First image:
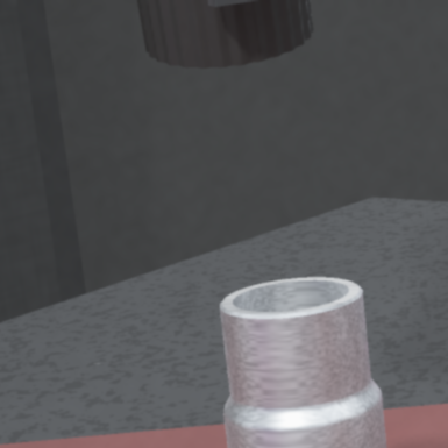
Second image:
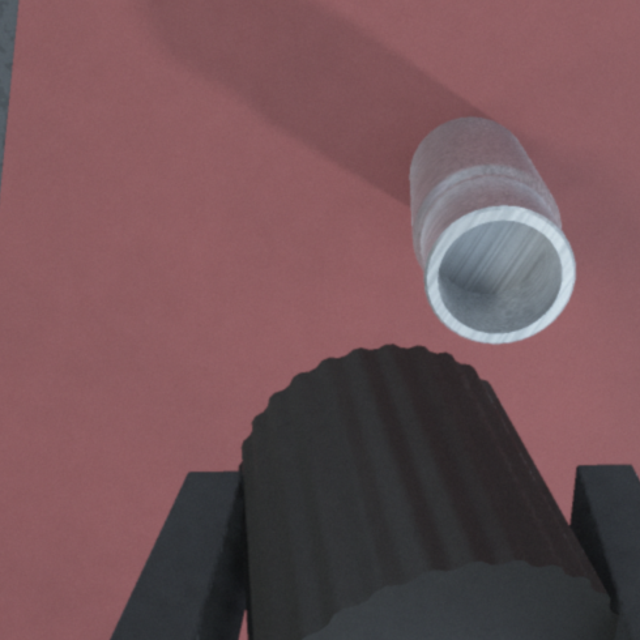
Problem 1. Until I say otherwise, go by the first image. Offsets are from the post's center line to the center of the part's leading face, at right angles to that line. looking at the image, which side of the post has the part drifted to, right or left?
left

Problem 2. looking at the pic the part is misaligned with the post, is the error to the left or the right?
to the left

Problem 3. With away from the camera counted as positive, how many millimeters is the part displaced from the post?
20.6 mm

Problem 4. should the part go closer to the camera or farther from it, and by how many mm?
closer to the camera, 20.6 mm

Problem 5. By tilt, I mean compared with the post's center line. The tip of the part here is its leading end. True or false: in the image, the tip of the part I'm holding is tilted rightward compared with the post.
True

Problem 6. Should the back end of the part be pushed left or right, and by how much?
Right, 1.7°

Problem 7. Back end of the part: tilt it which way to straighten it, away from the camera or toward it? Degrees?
Away from the camera, 13.7°

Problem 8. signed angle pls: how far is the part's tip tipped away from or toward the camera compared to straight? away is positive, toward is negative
+13.7°

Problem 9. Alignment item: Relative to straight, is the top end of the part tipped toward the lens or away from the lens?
The top end is tipped 13.7° toward the lens.
